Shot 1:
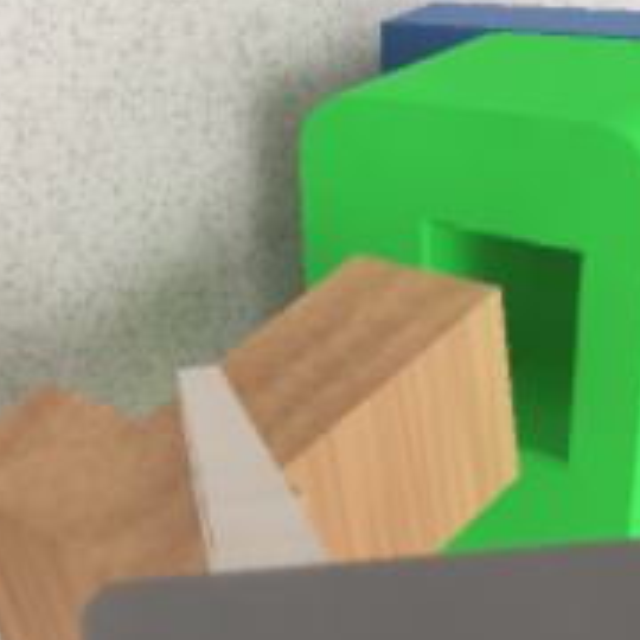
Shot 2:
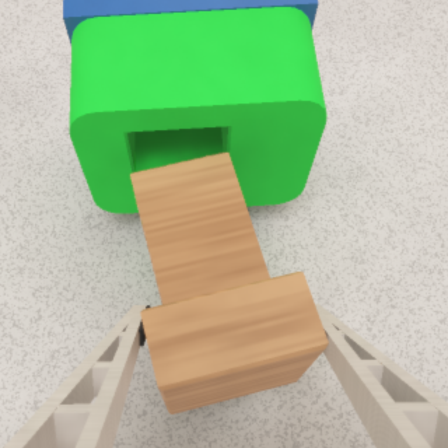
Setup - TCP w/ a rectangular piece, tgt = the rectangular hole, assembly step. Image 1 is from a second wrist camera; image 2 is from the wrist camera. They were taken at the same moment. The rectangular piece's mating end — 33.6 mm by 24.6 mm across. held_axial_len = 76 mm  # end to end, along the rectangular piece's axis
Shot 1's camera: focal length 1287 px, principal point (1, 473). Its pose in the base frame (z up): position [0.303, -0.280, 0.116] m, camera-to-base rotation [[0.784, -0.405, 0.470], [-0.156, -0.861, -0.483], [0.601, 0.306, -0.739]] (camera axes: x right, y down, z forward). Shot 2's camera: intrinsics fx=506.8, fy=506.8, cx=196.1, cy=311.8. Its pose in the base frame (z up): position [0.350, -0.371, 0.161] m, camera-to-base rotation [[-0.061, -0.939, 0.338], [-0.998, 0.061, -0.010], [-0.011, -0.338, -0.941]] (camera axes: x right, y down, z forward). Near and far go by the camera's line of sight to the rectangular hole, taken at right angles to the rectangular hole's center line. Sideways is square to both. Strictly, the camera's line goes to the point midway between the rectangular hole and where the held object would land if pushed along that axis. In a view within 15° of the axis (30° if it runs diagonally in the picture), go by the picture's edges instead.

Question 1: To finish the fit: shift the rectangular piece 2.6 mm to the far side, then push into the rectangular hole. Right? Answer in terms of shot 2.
No. That move goes the wrong way. Swing the rectangular piece's rear end 11° left, pivoting on its tip. Move the rectangular piece 2.6 mm to the near side. Then guide it straight in.
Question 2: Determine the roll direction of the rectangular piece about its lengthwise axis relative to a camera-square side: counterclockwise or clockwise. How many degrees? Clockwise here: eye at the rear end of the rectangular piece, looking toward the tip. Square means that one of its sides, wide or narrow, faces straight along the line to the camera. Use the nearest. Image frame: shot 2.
clockwise, 7°
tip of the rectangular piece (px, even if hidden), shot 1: (442, 361)
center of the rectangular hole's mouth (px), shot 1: (495, 344)
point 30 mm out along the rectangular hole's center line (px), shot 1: (368, 419)
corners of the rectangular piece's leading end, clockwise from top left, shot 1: (369, 258), (498, 288), (515, 462), (396, 421)
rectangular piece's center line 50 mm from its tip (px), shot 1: (217, 552)
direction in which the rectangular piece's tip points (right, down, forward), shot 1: [0.74, -0.56, 0.36]
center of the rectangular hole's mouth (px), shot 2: (179, 154)
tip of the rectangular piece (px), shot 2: (180, 181)
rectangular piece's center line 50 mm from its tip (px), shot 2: (217, 309)
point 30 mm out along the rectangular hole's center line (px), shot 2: (183, 229)
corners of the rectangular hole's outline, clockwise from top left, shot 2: (126, 134), (228, 128), (225, 173), (136, 178)
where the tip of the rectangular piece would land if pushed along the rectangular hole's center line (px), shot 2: (178, 159)
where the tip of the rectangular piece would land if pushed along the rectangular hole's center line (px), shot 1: (480, 338)
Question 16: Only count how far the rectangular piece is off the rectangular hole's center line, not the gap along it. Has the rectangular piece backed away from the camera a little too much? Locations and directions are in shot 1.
Yes
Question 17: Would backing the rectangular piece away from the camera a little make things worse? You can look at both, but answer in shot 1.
Yes
